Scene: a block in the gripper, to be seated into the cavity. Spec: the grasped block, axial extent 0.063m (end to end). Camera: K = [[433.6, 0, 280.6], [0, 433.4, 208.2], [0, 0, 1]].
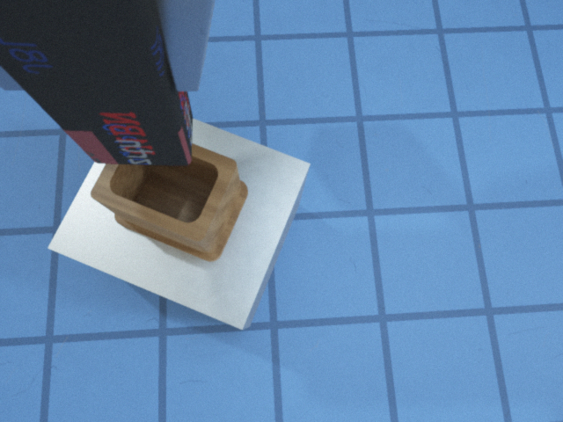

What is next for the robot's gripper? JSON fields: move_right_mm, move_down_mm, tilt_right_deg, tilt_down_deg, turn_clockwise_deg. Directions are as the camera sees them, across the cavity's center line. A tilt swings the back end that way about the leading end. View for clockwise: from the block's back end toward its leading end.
{"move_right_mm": 1.6, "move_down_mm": 5.5, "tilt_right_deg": -5, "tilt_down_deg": -2, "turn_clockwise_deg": 23}

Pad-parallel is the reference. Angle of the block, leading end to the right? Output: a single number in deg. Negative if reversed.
-5

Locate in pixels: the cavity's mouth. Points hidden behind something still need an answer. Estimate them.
(164, 178)

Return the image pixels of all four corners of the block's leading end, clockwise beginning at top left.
(100, 111), (190, 114), (188, 164), (95, 162)

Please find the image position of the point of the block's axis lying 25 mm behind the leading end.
(119, 90)

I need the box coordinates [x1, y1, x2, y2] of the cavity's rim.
[105, 133, 222, 226]

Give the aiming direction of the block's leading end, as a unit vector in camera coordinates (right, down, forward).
[-0.11, 0.21, 0.97]

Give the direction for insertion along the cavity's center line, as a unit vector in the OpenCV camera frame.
[-0.03, 0.25, 0.97]

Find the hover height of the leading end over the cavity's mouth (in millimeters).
16

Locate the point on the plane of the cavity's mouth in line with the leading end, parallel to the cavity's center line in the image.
(160, 160)

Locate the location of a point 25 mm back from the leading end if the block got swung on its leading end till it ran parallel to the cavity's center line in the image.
(109, 86)
